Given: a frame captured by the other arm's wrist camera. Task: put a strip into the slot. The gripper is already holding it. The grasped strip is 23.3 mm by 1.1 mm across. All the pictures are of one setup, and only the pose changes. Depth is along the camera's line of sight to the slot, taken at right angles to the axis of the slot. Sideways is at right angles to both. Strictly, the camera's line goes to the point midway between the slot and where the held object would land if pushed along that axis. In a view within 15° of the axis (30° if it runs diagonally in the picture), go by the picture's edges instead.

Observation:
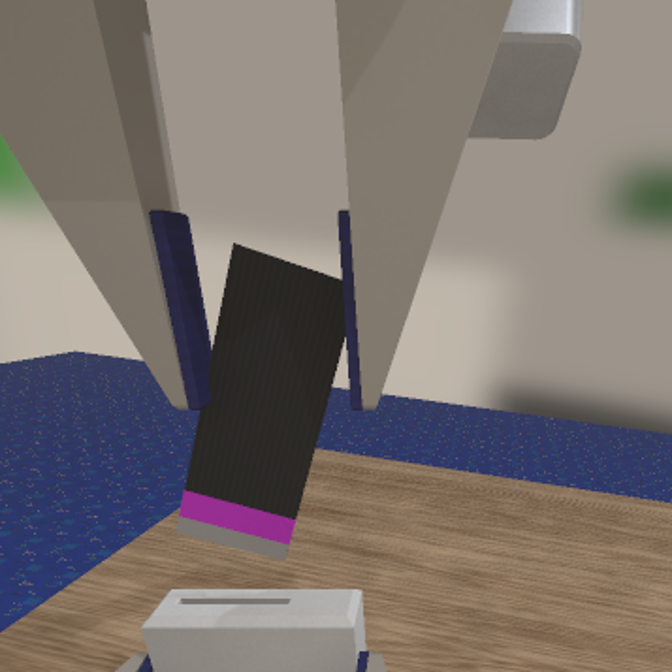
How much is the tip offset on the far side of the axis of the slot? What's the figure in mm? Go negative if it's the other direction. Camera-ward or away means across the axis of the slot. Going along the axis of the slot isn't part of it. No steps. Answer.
3.3

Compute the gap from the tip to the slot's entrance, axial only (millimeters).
11.6 mm

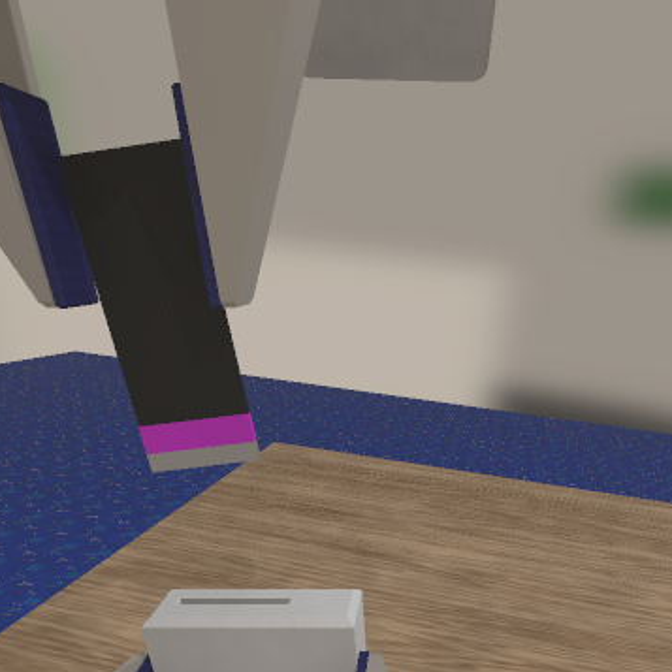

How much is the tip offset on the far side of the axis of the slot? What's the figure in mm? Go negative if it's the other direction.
10.1

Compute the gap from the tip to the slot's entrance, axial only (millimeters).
28.3 mm
